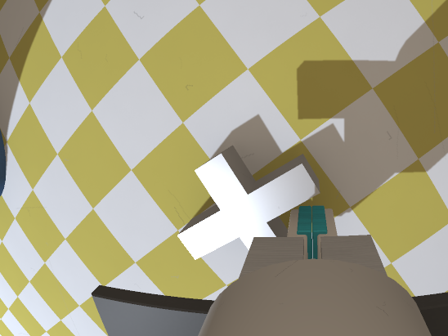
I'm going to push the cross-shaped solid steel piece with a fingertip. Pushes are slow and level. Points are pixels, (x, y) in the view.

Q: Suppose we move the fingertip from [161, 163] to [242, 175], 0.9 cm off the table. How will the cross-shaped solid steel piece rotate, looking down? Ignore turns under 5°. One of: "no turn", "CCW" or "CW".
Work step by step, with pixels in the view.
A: In the view, it goes mostly right.
The center of mass is at [247, 208].
The push's line passes above the center of mass.
Pushing right, above the center of mass, turns it clockwise.
Answer: CW
